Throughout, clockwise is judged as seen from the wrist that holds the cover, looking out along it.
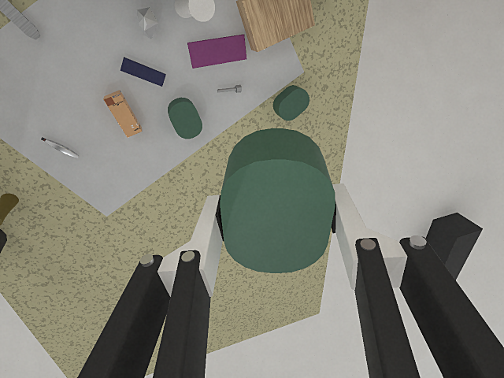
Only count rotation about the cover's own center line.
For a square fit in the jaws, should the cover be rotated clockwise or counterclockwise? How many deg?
counterclockwise, 7°
